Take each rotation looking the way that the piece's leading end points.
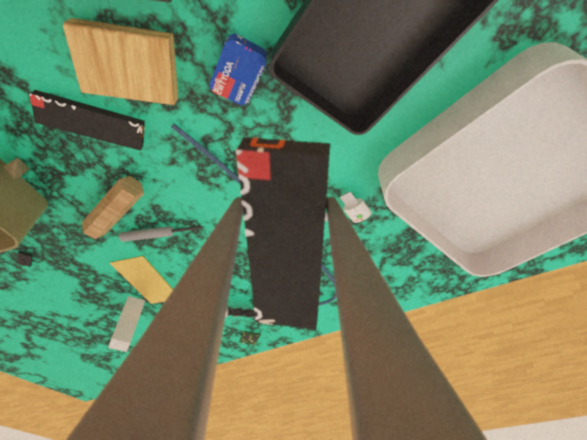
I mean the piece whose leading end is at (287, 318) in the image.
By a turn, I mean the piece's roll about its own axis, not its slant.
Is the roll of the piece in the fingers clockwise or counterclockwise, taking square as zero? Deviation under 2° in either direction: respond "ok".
clockwise
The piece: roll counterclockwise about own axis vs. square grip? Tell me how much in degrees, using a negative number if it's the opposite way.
-8
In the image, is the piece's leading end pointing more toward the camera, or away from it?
away
